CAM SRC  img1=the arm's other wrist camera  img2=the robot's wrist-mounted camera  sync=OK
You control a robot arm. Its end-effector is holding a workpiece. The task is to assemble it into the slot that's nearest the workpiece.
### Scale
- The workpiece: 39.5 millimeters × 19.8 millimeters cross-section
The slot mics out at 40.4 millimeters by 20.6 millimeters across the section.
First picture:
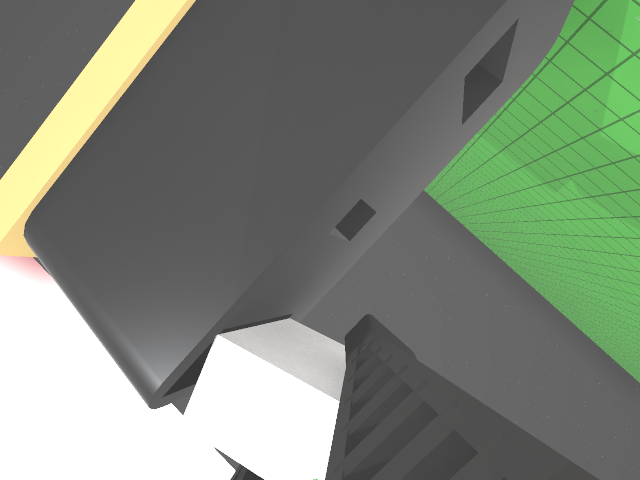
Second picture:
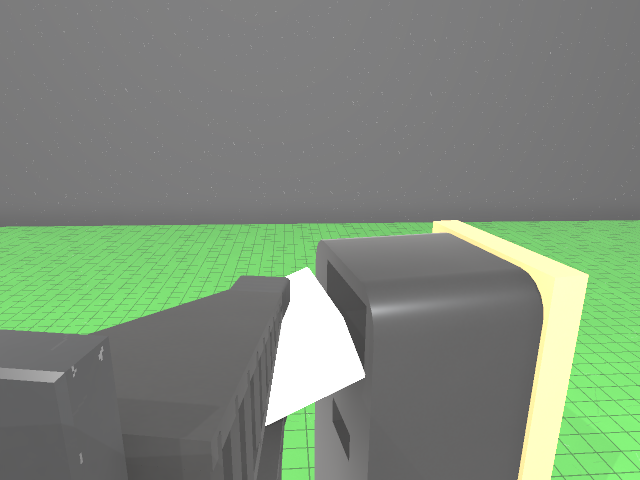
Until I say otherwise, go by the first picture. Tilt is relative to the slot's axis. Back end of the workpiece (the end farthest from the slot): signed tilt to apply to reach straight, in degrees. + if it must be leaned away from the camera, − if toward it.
10°
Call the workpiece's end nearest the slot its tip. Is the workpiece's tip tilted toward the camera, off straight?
No.
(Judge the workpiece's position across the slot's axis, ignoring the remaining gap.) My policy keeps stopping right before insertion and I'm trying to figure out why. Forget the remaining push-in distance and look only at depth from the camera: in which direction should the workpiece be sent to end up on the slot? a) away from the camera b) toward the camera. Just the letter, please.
a
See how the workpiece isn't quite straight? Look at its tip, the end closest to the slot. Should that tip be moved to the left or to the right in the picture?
Right
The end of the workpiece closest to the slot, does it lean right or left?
It leans left.
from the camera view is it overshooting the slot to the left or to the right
to the left
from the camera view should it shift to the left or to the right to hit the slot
to the right
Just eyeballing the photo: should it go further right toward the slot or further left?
It should go further right.
